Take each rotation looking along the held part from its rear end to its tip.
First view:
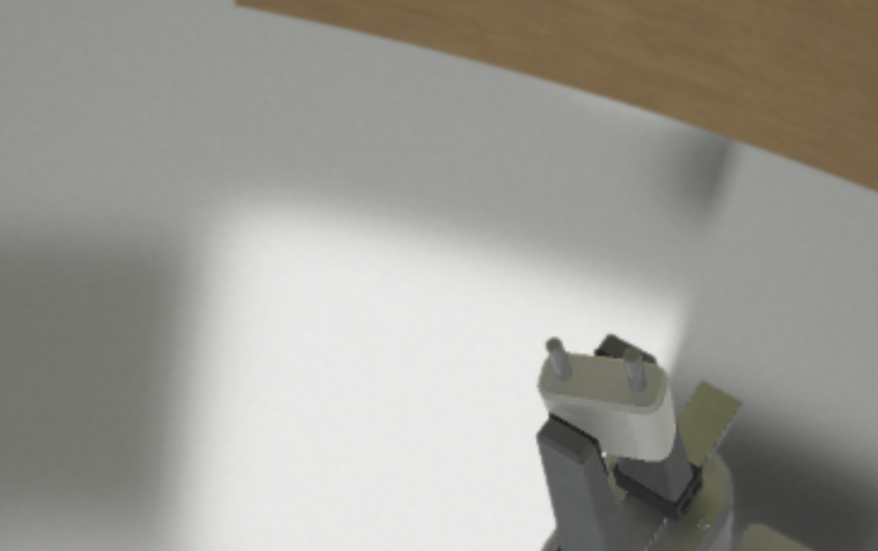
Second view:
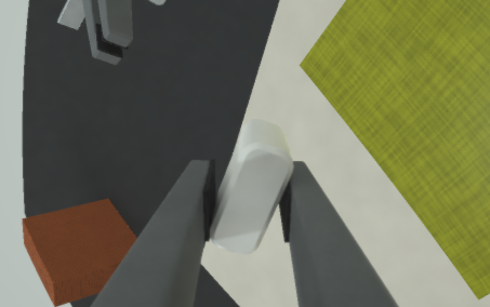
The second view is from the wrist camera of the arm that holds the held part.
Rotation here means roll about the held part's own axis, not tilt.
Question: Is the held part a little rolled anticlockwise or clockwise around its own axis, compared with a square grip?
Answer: Clockwise
